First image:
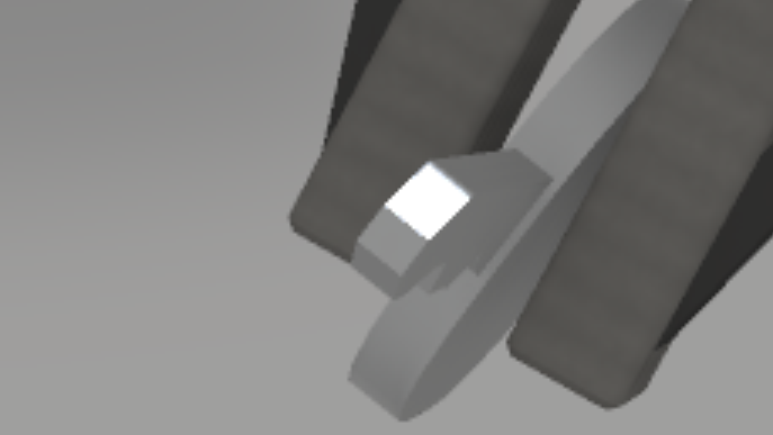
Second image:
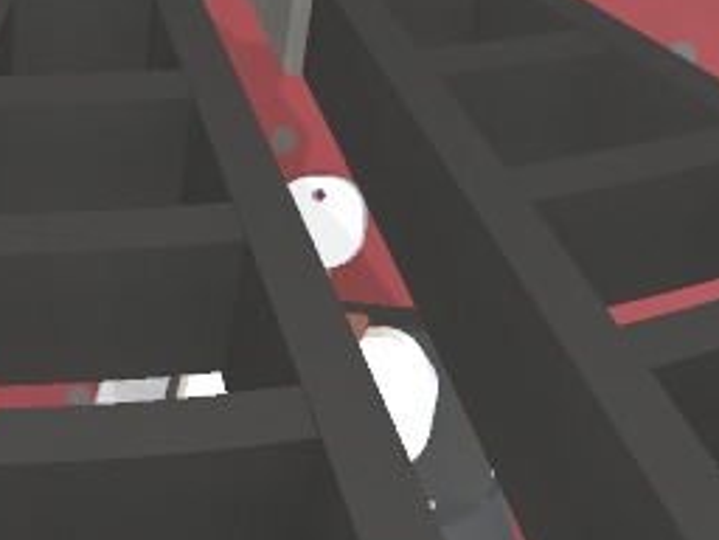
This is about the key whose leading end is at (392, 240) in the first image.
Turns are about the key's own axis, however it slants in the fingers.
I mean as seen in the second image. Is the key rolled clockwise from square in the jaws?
no
